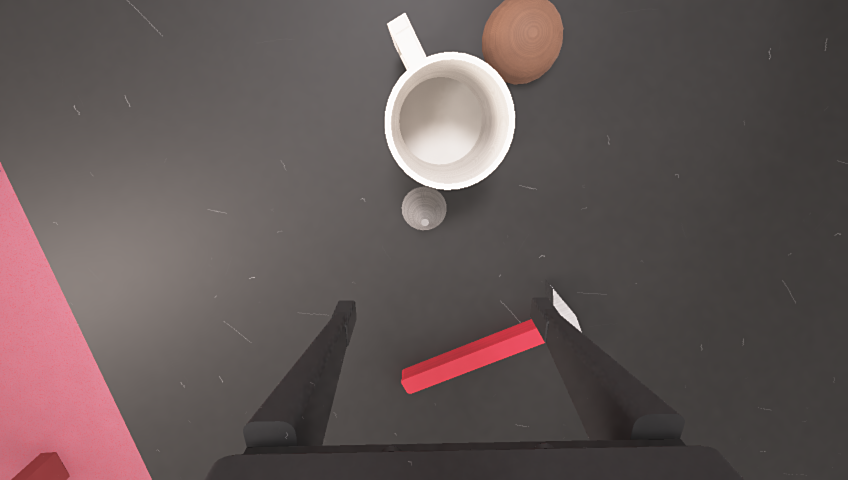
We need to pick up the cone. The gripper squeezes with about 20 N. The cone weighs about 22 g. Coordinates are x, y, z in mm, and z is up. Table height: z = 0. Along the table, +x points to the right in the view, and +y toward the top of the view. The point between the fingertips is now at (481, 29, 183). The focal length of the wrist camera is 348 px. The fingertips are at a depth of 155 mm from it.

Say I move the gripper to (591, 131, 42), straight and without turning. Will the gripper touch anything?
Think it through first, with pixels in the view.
Path of the gripper's tip: (443, 308) to (582, 85)
Height above the table: 183 mm to 42 mm
After 154 mm, a finger hits the mug at (506, 132).
Answer: Yes.
